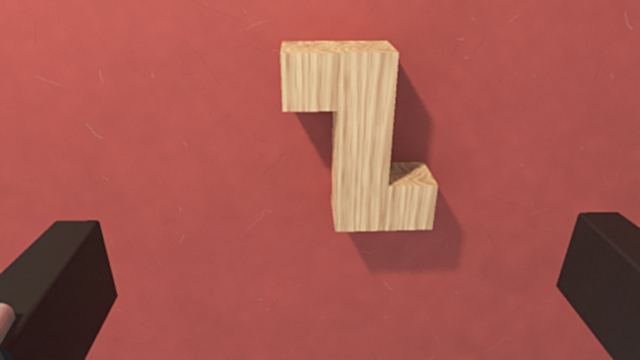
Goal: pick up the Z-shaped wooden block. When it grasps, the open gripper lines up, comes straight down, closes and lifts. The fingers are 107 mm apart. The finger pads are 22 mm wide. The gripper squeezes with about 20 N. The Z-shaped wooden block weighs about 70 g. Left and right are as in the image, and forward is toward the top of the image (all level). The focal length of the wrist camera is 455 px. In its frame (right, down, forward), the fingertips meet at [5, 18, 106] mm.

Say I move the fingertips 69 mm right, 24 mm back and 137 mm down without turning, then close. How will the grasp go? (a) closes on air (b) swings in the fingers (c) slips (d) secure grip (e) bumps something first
e
